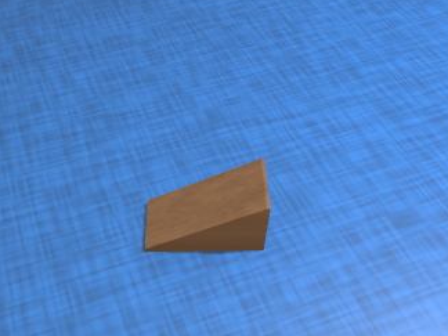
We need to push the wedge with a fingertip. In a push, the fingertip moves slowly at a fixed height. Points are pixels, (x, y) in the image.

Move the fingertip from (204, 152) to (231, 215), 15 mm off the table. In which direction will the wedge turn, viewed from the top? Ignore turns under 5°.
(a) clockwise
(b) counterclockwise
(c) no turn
a
